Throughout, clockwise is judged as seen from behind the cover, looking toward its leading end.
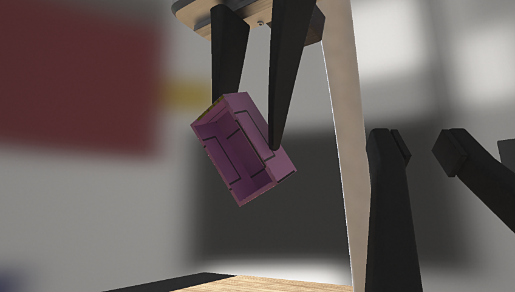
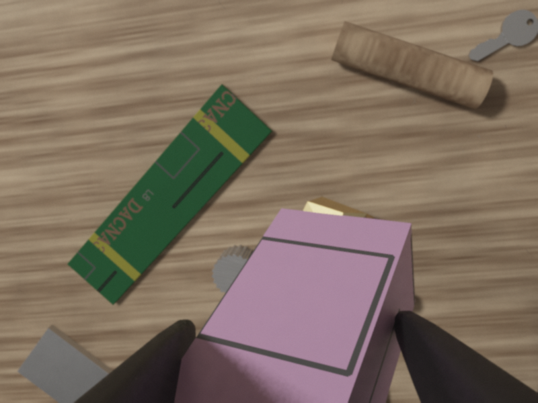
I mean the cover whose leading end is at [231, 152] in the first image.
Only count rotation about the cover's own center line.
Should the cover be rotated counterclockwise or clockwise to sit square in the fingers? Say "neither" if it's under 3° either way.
counterclockwise

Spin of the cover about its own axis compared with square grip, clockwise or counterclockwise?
clockwise
